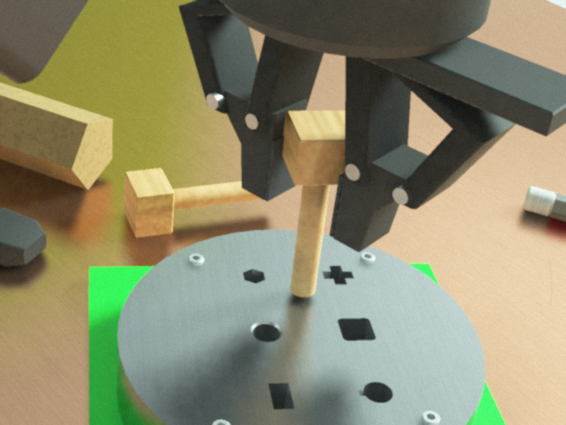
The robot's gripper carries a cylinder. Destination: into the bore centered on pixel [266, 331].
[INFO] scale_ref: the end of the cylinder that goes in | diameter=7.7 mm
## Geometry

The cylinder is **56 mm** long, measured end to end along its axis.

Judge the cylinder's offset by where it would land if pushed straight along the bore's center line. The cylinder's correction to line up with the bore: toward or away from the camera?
Toward
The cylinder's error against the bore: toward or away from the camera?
Away
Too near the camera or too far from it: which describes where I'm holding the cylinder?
Too far from it.
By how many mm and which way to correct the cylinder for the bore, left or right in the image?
8.8 mm left
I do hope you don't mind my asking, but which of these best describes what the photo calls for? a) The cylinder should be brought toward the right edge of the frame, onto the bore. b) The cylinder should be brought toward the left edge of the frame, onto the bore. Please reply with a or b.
b
